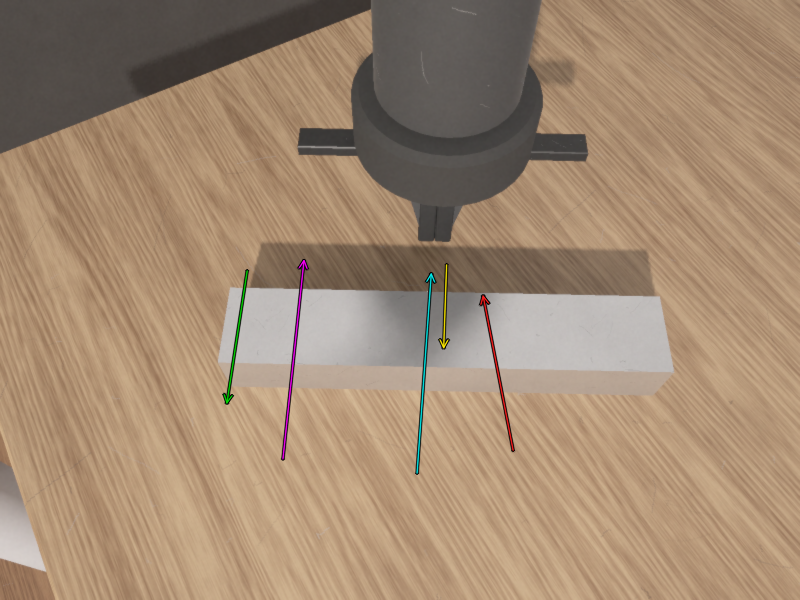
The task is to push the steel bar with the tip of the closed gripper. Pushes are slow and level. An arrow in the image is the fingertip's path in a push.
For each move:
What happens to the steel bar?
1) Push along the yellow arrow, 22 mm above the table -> It slides along with almost no turn.
